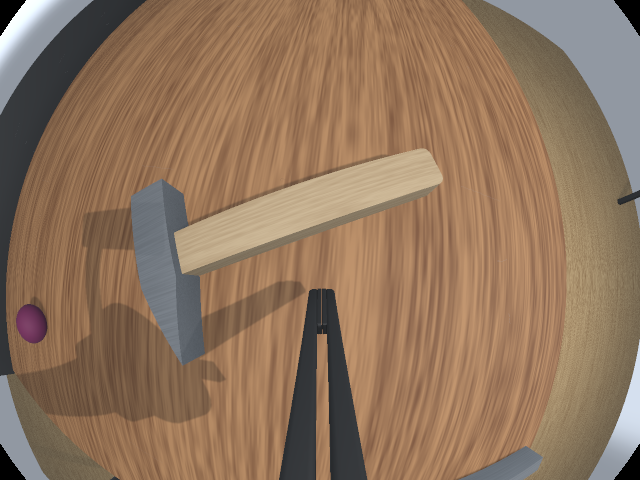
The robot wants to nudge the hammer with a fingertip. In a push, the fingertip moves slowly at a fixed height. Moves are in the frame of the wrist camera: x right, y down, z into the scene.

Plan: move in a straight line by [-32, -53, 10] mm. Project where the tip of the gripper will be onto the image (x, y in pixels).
[262, 190]

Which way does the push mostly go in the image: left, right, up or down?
up

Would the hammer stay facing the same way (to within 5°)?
No.

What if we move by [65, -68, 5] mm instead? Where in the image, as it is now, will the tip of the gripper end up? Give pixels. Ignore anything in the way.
[436, 164]
